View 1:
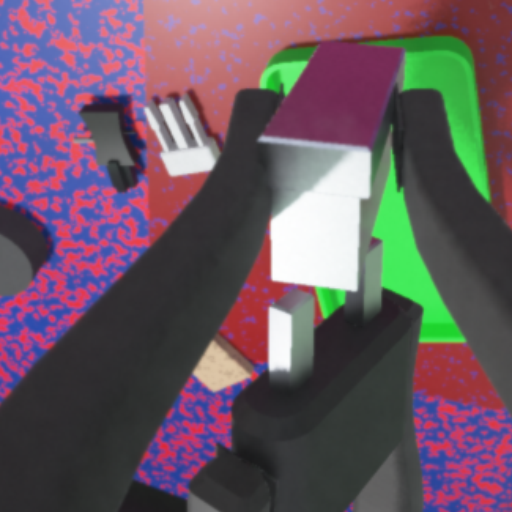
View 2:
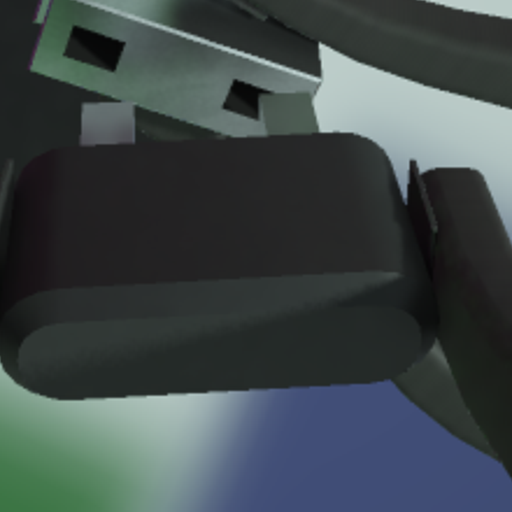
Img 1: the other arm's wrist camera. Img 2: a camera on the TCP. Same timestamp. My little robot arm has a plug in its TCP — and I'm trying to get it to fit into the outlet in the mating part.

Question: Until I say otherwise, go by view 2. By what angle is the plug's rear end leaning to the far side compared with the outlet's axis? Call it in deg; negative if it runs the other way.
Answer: 2
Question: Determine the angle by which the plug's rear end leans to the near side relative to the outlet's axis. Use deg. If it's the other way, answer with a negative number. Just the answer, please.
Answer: -2
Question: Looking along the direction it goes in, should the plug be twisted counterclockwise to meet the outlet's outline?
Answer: No.
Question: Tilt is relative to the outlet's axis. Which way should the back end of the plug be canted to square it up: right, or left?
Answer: It should be canted left.
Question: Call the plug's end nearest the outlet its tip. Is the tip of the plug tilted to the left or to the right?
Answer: The tip is tilted to the left.
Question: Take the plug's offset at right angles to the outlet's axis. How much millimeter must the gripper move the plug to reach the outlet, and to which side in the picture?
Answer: 3.2 mm to the left
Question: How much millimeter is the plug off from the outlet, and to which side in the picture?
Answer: 3.2 mm to the right
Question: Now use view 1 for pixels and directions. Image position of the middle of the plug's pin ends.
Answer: (331, 268)
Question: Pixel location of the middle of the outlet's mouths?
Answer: (338, 219)
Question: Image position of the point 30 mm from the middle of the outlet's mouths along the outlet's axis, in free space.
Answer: (335, 364)
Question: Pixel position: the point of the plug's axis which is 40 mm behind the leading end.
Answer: (325, 469)
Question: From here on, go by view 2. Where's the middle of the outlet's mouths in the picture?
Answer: (174, 75)
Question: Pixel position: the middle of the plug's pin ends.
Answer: (196, 109)
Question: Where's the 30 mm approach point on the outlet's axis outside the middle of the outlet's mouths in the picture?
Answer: (159, 207)
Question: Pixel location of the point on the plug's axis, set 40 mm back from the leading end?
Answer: (217, 330)
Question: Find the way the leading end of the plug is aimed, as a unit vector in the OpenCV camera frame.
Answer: [-0.04, -0.54, 0.84]
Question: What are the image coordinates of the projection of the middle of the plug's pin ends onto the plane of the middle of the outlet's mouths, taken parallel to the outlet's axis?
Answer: (198, 80)
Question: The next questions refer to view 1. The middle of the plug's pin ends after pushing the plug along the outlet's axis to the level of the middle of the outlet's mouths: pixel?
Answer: (331, 229)
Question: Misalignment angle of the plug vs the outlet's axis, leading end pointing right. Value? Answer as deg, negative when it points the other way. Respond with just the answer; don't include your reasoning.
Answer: 0
